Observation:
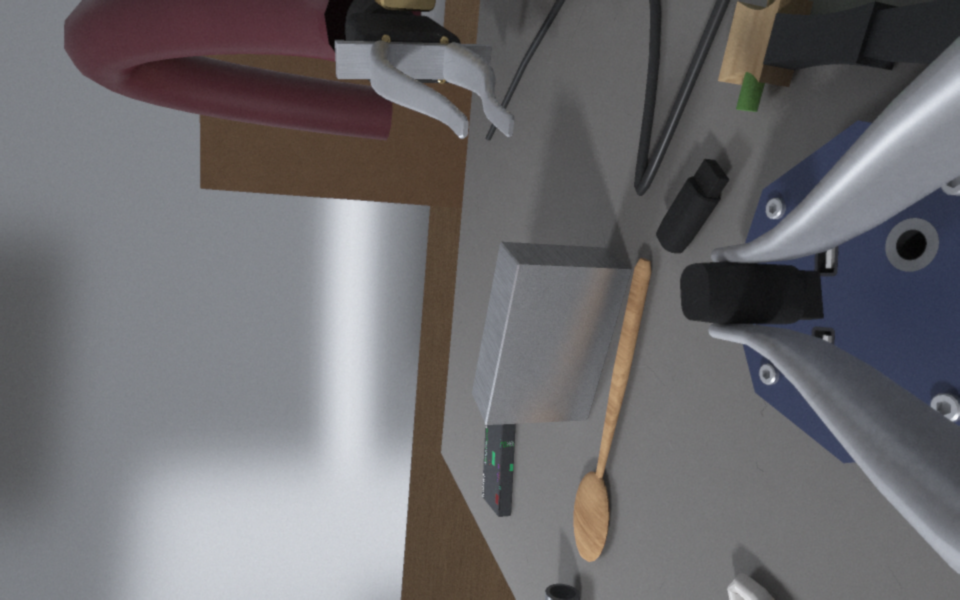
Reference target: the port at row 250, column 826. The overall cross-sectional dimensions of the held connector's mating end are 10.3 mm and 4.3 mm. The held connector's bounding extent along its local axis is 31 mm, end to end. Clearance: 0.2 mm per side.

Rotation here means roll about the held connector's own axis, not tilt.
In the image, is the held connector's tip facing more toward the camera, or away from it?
away
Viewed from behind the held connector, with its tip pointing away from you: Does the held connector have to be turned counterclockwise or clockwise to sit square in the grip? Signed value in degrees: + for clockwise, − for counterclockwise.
8
